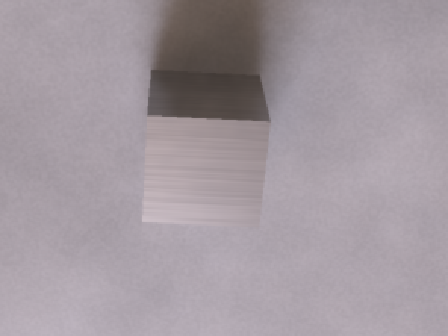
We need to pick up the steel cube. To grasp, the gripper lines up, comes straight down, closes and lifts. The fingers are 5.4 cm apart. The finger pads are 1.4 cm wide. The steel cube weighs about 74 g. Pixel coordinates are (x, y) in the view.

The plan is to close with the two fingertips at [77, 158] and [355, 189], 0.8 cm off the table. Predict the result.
It's held firmly, and lifts cleanly.
